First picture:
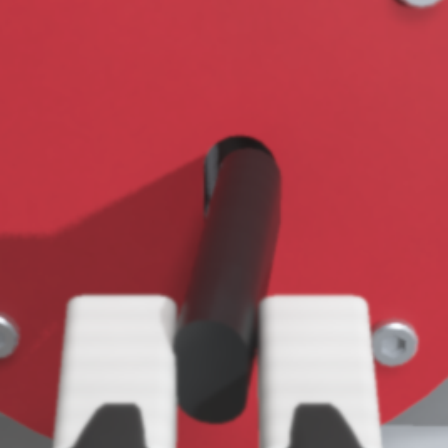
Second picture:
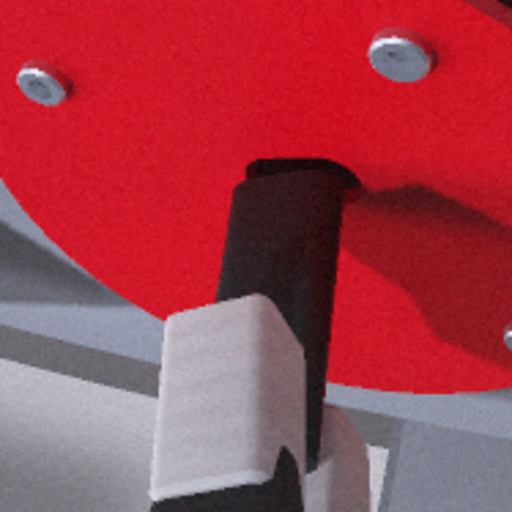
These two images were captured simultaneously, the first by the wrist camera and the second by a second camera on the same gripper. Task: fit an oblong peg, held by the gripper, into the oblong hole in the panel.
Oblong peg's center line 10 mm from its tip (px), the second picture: [276, 285]
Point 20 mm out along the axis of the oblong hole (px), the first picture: [233, 281]
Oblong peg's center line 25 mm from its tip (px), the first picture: [214, 357]
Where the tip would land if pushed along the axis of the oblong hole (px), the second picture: [294, 175]
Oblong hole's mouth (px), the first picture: [239, 194]
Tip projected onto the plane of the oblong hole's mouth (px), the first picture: [250, 190]
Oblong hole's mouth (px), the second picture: [302, 182]

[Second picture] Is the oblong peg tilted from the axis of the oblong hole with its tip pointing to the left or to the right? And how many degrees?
Left, 11.0 deg

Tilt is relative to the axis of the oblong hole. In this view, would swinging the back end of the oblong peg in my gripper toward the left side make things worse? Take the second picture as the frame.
No
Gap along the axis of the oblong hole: 2 mm
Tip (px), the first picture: [249, 198]
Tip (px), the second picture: [288, 193]

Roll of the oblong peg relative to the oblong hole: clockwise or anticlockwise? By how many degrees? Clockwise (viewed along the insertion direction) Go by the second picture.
0.0 deg

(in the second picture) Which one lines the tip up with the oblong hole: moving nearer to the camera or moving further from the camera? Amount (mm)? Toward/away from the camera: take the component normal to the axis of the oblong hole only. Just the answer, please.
Further, 1 mm
